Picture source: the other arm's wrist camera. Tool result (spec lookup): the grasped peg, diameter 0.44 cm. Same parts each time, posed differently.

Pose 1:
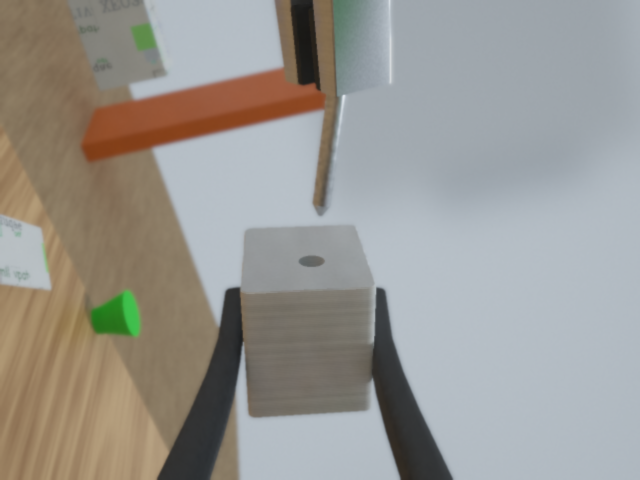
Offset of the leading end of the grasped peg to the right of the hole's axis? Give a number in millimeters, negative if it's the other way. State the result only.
+2.0
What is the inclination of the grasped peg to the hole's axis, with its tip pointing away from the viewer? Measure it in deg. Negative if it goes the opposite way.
-10
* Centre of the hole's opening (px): (311, 261)
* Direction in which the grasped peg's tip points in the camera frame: [-0.13, 0.96, 0.23]
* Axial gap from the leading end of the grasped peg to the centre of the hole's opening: 10.5 mm

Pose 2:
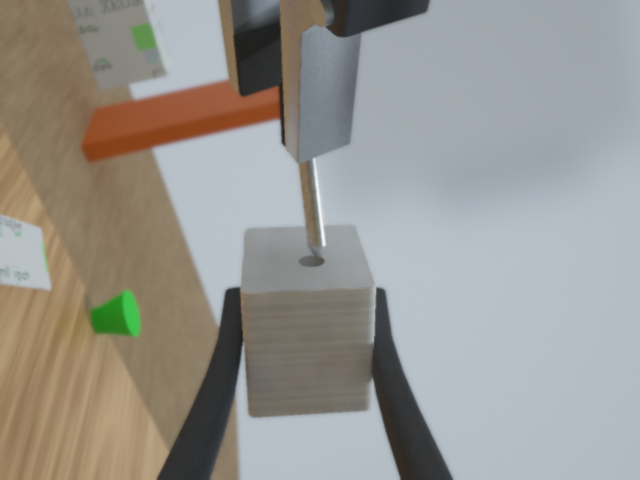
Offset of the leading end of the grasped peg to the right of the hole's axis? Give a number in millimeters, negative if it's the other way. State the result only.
+1.5
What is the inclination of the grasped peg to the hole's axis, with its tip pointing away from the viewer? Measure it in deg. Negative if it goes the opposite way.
-24
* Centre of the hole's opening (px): (311, 261)
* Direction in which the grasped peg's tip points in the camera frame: [0.11, 0.99, 0.00]
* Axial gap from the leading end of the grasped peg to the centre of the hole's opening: 0.4 mm

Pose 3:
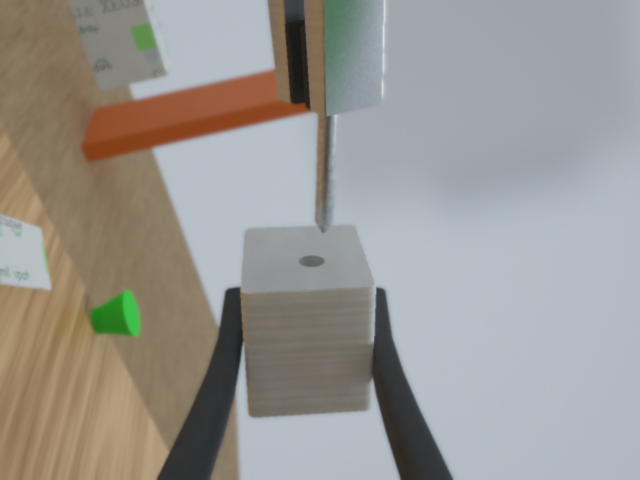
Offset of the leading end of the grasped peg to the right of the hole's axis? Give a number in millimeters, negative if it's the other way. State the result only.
+2.8
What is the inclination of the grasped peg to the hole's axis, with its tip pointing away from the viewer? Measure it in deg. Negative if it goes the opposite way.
-1
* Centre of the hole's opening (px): (311, 261)
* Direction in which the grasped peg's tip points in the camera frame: [-0.04, 0.93, 0.38]
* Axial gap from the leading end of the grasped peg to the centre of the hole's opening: 6.6 mm

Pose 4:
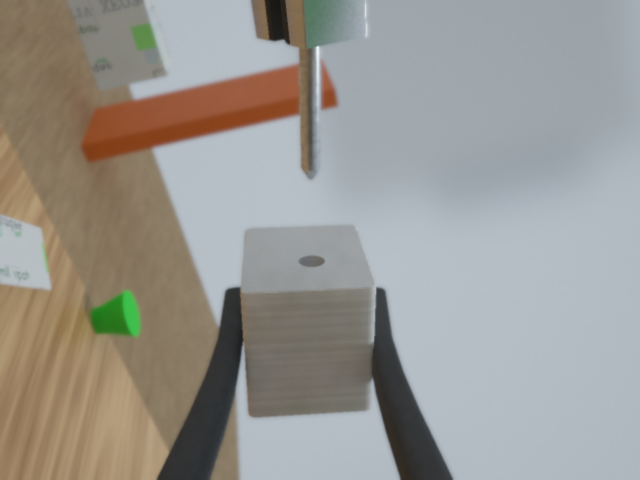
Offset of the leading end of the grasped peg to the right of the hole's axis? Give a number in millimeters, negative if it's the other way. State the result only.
0.0
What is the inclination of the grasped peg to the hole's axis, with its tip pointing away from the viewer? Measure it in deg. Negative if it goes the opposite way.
0
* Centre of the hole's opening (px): (311, 261)
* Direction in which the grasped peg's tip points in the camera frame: [0.00, 0.92, 0.40]
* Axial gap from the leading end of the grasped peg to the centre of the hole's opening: 19.9 mm

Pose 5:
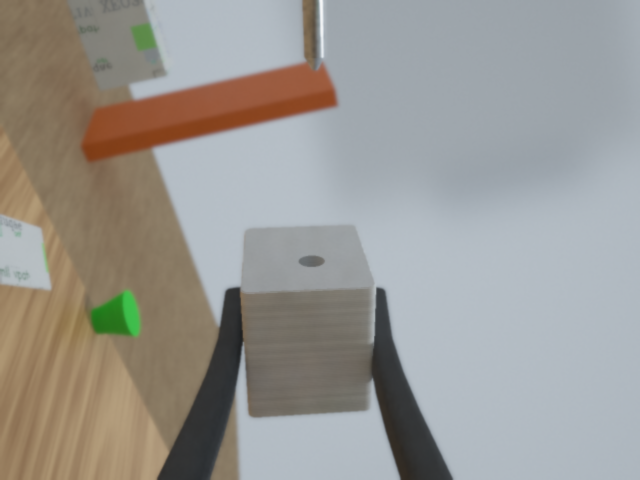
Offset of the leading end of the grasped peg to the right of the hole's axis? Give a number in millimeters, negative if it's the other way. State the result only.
+1.0
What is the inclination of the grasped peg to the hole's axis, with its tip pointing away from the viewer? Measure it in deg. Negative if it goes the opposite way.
-2
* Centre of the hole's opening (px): (311, 261)
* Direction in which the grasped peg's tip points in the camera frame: [0.02, 0.93, 0.37]
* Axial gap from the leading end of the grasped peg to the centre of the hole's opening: 43.1 mm

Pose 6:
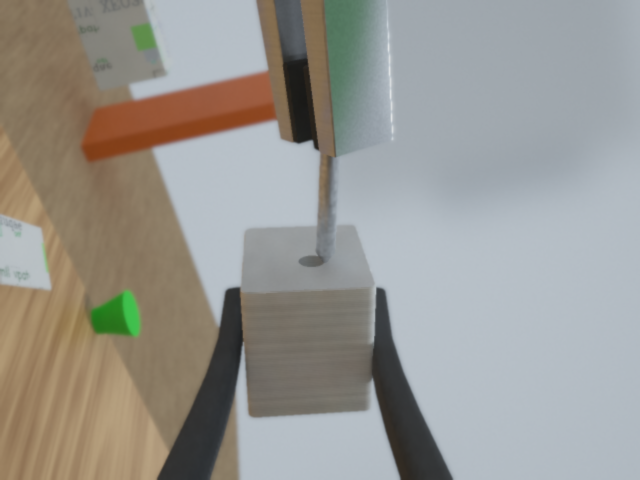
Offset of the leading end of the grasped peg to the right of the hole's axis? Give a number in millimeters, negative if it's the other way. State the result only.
+3.0
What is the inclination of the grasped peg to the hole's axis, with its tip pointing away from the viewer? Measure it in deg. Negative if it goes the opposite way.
+4
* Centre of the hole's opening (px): (311, 261)
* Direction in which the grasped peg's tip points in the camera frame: [-0.05, 0.88, 0.47]
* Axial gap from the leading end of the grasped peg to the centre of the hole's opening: 0.2 mm

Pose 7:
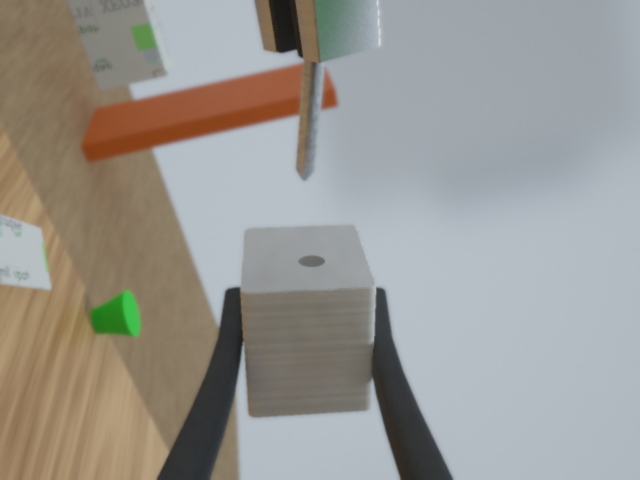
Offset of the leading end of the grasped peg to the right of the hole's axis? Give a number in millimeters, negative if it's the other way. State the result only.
-1.5
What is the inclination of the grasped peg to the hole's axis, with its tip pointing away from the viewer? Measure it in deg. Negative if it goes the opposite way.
+8
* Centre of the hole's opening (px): (311, 261)
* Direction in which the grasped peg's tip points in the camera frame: [-0.10, 0.85, 0.52]
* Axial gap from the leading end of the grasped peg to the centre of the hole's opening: 18.4 mm

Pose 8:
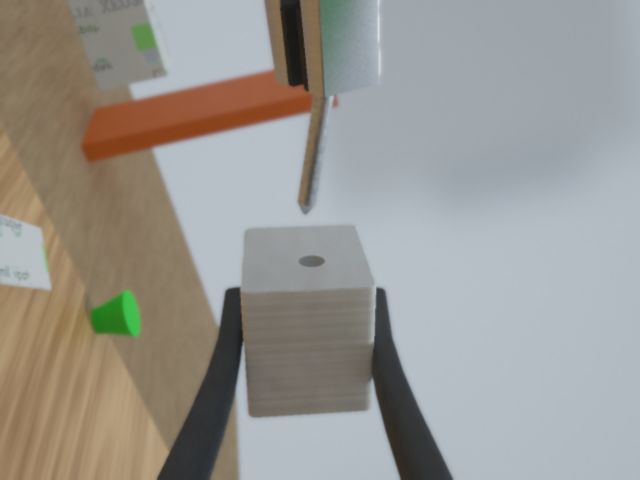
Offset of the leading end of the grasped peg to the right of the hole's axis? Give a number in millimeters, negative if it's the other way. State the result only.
-1.4
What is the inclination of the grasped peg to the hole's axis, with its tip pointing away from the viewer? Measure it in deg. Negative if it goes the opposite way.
-5
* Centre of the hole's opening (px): (311, 261)
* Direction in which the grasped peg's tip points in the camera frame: [-0.16, 0.94, 0.31]
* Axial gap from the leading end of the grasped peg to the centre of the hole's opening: 10.4 mm
